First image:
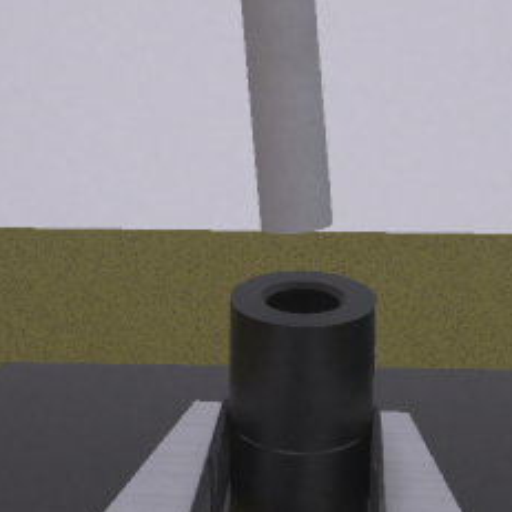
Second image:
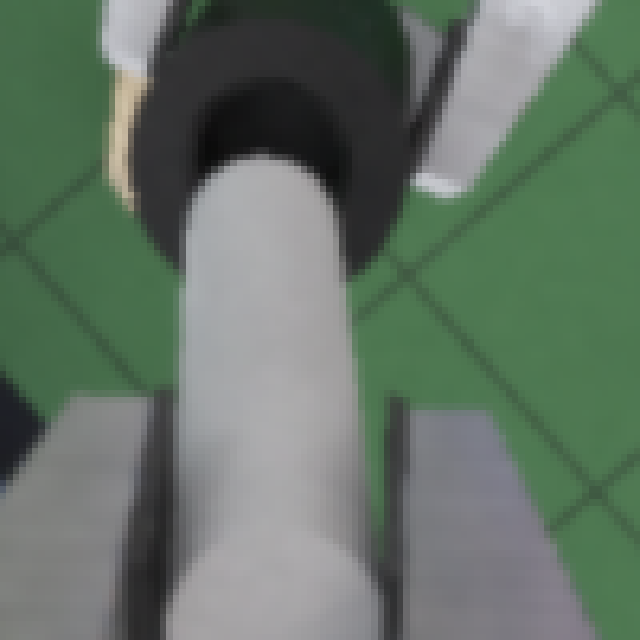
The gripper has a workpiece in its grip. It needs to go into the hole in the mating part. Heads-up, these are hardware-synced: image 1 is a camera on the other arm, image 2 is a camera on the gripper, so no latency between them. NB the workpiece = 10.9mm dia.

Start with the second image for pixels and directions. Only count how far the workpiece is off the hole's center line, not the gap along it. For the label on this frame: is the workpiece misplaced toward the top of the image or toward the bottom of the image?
Bottom

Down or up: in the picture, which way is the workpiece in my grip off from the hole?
down

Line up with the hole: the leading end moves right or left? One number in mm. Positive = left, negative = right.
+0.2

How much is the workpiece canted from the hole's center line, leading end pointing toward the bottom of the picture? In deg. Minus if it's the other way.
-6

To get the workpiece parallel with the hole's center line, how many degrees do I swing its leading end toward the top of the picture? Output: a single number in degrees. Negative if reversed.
-6
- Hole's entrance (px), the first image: [303, 296]
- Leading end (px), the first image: [296, 225]
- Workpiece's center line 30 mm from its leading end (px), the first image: [280, 25]
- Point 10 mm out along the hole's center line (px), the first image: [304, 232]
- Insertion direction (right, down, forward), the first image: [-0.02, 0.98, 0.18]
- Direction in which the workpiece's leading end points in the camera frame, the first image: [0.08, 0.99, 0.10]
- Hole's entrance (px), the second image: [267, 162]
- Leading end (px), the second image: [261, 231]
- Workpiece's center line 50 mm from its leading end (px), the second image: [272, 513]
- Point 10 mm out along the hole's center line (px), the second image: [259, 185]
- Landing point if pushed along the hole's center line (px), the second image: [270, 205]
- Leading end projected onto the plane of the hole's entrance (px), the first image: [295, 288]

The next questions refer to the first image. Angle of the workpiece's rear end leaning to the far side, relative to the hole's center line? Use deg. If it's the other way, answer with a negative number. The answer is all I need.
+5

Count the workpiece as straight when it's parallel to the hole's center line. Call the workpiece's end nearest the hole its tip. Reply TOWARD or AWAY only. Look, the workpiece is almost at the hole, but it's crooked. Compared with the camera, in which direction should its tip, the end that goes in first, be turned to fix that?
AWAY
